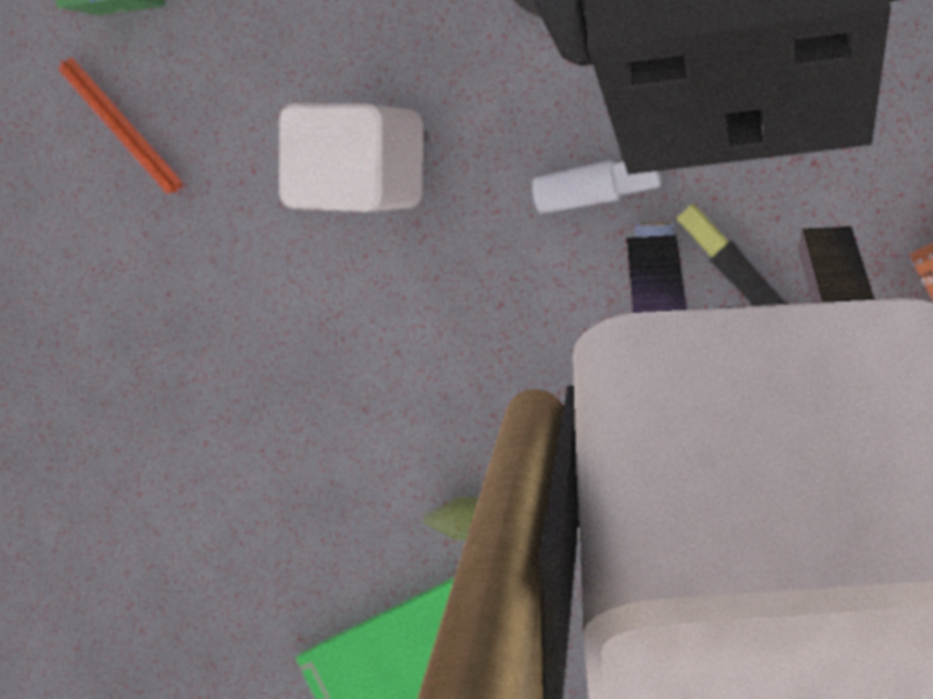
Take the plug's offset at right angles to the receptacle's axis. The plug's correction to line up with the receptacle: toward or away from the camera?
Toward
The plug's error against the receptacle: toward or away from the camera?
Away
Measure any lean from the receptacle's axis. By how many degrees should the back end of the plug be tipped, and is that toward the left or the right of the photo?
4°, toward the left.
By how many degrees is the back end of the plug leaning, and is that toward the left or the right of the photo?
4°, toward the right.
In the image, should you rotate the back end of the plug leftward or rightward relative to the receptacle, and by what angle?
Leftward, 4°
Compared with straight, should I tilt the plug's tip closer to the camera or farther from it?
Closer to the camera.
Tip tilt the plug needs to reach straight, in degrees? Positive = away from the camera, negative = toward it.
-16°
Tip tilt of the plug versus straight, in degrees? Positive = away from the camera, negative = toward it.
+16°
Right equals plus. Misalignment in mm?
-4.5 mm
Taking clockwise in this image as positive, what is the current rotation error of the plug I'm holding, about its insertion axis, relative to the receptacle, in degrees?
+10°
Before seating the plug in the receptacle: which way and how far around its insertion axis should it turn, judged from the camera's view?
counterclockwise 10°
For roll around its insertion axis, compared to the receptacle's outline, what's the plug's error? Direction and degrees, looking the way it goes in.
Clockwise 10°
